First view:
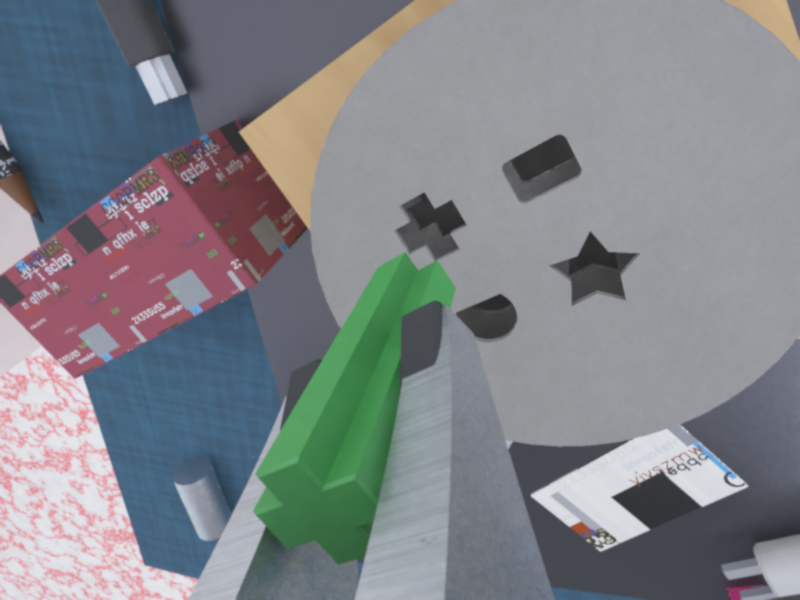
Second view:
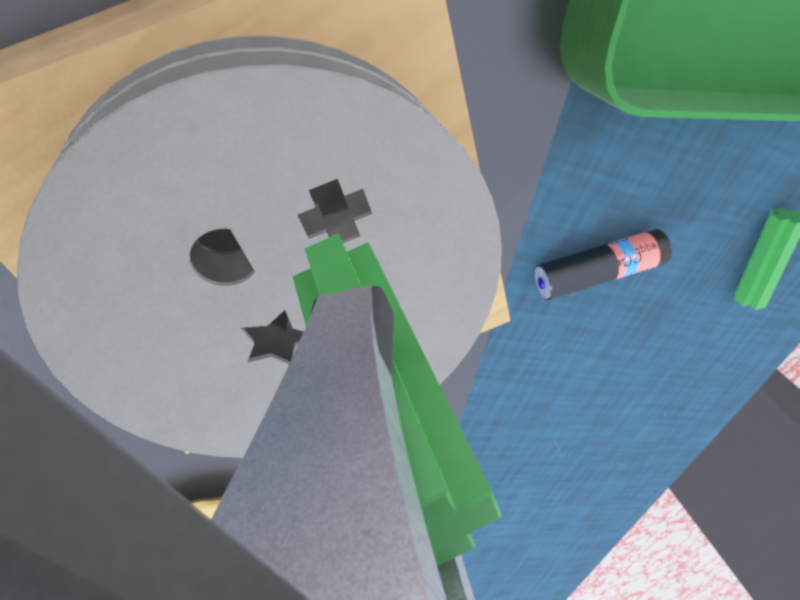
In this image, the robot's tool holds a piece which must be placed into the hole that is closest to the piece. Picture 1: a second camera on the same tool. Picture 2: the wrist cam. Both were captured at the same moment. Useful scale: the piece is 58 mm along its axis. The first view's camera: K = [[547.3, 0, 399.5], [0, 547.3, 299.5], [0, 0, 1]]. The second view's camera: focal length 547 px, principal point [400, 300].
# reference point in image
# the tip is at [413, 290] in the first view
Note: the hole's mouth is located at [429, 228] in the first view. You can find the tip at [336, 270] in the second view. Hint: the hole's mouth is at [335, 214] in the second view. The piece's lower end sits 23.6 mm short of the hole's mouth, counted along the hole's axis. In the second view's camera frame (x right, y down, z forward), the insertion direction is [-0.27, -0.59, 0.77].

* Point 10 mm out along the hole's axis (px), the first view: [422, 245]
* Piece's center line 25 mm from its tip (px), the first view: [385, 357]
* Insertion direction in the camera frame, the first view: [0.22, -0.50, 0.84]
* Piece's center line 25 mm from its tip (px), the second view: [368, 354]
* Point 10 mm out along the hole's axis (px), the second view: [343, 235]
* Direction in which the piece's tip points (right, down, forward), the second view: [-0.30, -0.59, 0.75]
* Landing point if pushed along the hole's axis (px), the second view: [318, 215]
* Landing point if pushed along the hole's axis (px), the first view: [433, 243]

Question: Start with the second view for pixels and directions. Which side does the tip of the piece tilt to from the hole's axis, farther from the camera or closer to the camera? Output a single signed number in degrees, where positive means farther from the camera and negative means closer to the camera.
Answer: -1.5

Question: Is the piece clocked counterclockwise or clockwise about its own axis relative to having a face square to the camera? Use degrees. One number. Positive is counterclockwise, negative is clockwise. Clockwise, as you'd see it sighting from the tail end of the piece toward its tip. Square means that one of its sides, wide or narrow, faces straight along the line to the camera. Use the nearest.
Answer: 4.9

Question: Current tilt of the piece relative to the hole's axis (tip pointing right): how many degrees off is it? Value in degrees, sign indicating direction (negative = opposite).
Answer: -1.7

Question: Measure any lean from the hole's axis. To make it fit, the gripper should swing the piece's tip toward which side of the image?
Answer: Right

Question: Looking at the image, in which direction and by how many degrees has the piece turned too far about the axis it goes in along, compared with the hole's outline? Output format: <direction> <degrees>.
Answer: counterclockwise 1.9

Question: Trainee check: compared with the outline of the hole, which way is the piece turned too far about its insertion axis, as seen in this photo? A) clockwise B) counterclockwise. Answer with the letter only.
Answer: B

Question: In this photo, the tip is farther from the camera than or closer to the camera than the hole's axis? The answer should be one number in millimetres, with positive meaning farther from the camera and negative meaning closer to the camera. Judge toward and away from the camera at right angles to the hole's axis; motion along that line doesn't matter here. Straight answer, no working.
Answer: -1.1

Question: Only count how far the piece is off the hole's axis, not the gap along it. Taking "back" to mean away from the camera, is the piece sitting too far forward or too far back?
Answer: too far forward

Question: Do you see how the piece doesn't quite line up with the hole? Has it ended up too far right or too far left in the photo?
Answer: It's ended up too far left.

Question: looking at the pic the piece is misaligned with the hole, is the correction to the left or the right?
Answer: to the right

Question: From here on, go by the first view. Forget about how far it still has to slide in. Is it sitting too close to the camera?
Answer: No

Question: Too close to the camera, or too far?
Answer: Too far.
